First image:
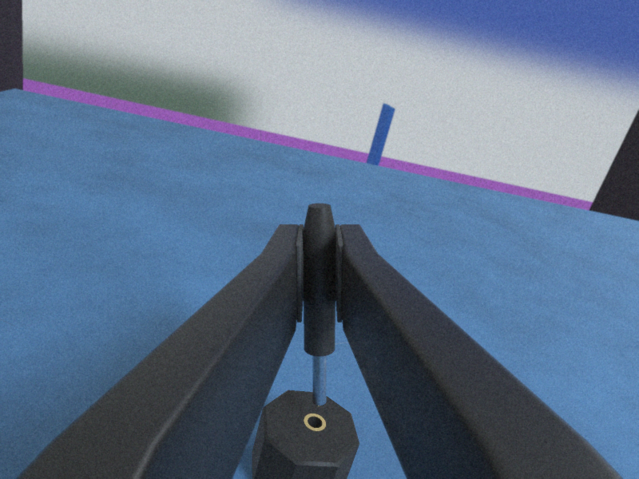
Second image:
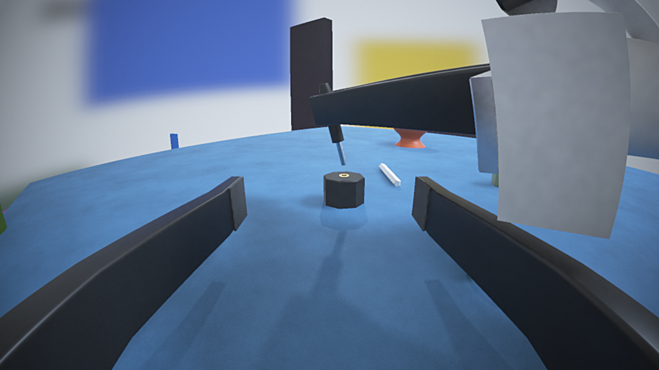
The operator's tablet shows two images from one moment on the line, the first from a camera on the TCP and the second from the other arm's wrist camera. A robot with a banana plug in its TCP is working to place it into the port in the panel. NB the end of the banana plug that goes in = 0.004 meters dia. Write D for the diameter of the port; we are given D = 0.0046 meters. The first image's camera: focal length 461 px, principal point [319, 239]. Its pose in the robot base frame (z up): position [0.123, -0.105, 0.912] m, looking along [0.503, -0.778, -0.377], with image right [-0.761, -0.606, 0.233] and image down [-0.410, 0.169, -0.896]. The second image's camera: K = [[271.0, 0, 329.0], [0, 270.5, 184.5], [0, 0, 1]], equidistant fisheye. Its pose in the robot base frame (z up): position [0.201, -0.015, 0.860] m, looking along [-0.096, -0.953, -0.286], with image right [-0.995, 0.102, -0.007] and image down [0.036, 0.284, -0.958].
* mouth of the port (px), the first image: [314, 422]
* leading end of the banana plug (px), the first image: [319, 402]
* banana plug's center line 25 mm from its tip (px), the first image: [319, 325]
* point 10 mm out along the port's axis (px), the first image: [322, 396]
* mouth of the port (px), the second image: [344, 175]
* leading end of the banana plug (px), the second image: [344, 165]
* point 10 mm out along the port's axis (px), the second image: [344, 161]
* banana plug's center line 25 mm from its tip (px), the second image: [335, 131]
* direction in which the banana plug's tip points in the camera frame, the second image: [0.24, 0.90, 0.36]
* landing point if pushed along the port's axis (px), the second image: [344, 175]
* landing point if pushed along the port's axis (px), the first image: [313, 422]
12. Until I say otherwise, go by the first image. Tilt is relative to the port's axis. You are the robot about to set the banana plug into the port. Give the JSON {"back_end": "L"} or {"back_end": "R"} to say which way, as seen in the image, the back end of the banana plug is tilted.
{"back_end": "L"}
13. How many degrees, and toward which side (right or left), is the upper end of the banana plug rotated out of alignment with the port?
14° to the left
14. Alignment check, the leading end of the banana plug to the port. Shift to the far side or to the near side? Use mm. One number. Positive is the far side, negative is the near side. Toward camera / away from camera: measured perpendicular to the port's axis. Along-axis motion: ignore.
+0.5
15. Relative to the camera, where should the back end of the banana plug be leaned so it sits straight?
Toward the camera
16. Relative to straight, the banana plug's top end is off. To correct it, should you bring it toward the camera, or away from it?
toward
